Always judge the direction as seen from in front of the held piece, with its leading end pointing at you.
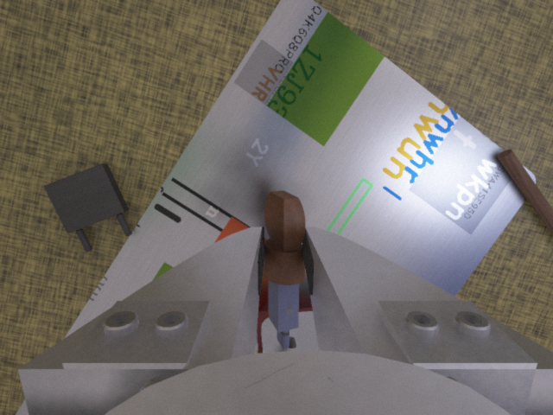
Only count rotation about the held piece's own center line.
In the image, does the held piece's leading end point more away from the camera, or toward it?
away
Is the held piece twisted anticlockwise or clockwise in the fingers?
clockwise
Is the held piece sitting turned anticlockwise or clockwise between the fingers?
clockwise
